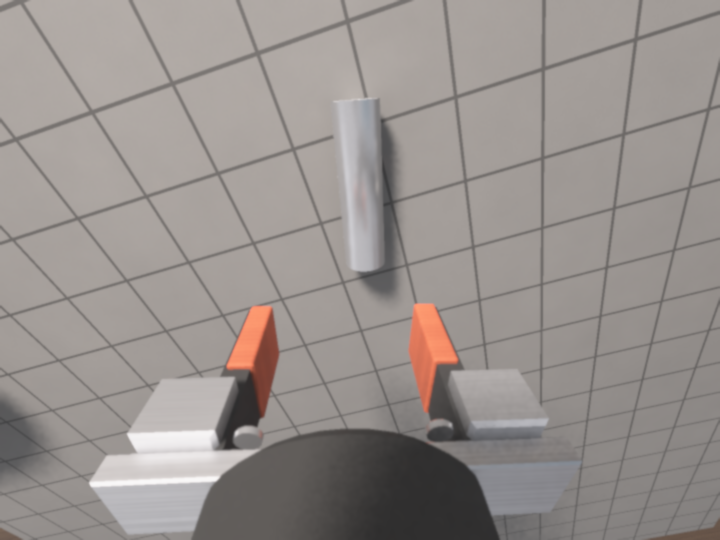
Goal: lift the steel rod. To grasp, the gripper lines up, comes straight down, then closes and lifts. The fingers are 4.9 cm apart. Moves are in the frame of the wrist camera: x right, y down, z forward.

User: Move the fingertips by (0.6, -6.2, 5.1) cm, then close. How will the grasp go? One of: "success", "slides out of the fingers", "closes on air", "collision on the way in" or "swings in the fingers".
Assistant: success

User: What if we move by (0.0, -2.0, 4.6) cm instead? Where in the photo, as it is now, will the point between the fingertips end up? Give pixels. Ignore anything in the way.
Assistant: (348, 274)

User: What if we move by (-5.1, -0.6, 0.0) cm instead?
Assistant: (205, 312)

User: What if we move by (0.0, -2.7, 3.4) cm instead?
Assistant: (348, 260)

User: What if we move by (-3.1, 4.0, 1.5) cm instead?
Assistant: (272, 419)
